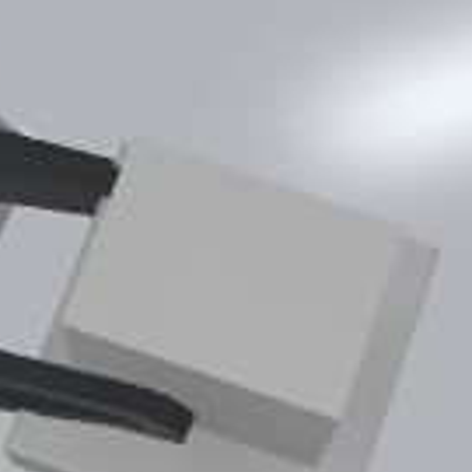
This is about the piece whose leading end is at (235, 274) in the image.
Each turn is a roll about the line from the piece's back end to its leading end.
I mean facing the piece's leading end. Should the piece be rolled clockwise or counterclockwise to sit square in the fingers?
Clockwise
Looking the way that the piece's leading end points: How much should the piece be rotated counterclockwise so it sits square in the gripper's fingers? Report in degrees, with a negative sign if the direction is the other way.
5
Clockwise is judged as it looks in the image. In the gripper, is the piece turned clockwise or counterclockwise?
Counterclockwise
